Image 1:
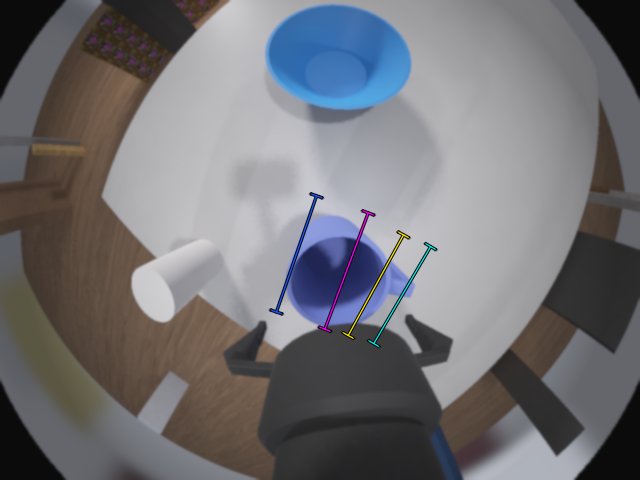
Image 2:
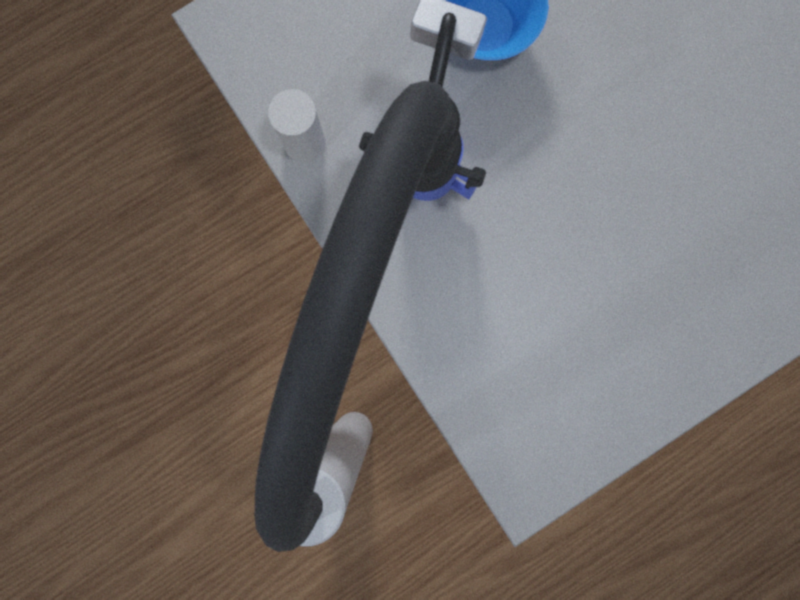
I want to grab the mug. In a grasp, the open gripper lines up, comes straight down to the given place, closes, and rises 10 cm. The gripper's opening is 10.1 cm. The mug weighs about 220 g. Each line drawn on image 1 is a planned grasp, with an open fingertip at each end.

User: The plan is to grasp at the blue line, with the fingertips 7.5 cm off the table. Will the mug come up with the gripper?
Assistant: No

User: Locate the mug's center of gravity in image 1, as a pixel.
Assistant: [340, 261]
